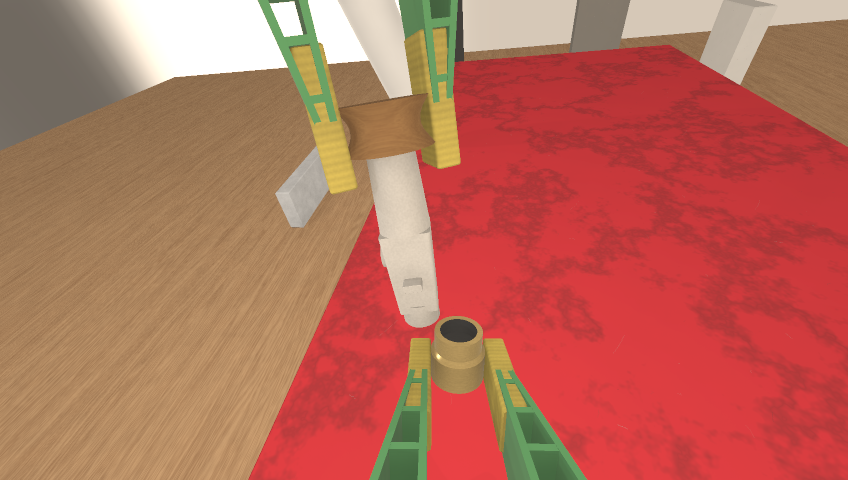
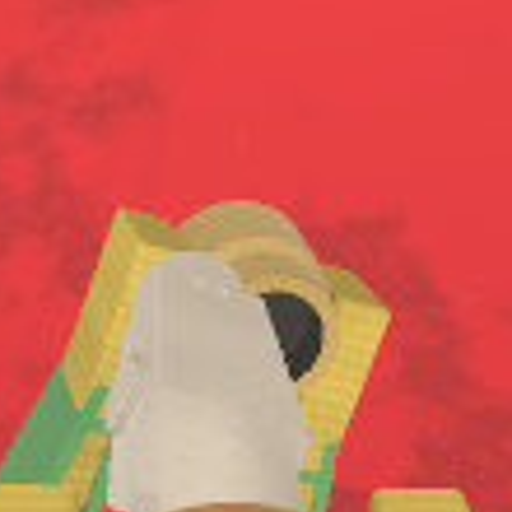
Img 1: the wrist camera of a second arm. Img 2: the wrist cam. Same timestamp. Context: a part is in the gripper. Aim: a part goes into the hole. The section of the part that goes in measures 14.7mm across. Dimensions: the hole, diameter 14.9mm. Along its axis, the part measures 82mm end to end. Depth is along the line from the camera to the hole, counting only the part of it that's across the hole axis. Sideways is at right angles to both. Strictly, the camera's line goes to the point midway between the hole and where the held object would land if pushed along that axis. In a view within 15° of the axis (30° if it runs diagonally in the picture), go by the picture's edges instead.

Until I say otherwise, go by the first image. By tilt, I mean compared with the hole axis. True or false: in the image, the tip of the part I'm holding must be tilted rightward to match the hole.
False
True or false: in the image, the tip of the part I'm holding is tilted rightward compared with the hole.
True
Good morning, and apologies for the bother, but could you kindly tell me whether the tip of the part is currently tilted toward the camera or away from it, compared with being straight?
Away
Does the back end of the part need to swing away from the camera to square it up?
Yes
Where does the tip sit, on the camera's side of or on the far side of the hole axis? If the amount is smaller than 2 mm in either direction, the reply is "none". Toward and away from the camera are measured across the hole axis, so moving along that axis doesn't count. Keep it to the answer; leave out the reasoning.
Far side
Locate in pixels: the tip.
(422, 316)
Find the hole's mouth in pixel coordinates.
(458, 330)
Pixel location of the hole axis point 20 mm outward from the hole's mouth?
(460, 286)
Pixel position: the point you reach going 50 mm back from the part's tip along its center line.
(400, 200)
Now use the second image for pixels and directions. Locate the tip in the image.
(189, 300)
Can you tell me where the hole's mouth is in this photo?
(271, 341)
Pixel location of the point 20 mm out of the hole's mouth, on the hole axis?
(312, 419)
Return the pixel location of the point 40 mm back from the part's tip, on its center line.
(208, 471)
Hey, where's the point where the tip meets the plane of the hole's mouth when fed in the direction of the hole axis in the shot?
(183, 287)
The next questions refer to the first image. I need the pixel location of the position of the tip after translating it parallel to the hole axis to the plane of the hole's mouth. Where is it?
(422, 323)
